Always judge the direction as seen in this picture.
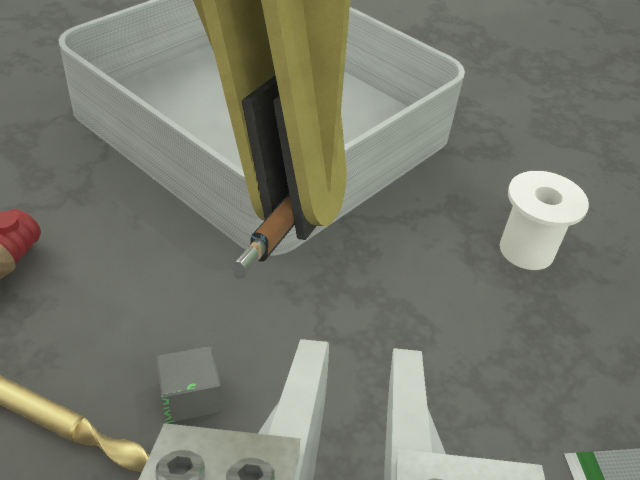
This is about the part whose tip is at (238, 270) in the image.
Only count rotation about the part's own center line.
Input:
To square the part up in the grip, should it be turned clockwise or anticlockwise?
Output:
anticlockwise
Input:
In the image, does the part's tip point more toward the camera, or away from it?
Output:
toward
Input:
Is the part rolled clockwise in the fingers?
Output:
yes
